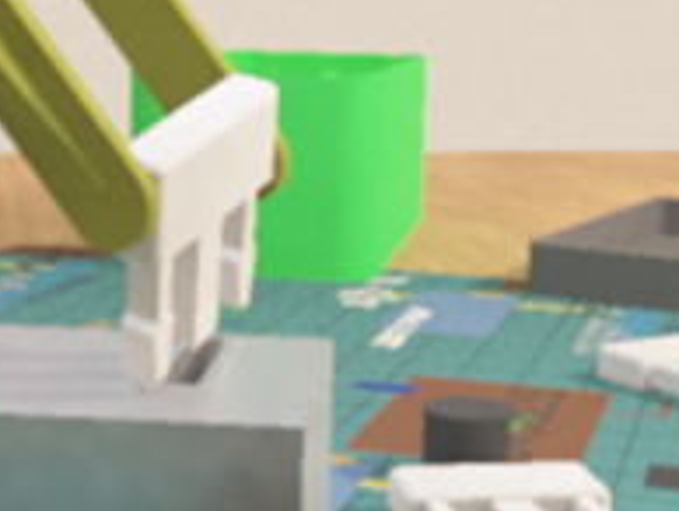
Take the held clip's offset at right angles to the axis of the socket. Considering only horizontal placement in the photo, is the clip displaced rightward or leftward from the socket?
It's displaced leftward.
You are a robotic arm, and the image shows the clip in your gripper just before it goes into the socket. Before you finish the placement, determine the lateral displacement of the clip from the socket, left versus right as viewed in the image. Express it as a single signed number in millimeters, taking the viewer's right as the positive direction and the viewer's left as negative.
-1.0 mm
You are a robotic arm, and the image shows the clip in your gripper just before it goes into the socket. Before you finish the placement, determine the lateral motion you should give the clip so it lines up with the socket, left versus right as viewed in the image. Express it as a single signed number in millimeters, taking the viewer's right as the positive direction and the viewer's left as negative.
+1.0 mm
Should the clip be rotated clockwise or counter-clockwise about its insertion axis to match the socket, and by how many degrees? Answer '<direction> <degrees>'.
counter-clockwise 20
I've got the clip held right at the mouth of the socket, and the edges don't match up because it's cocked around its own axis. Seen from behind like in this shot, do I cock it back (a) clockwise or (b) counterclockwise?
b
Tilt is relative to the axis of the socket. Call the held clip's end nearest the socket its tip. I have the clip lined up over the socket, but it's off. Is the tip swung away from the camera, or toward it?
Away from the camera.
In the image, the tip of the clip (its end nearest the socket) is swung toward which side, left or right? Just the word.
left
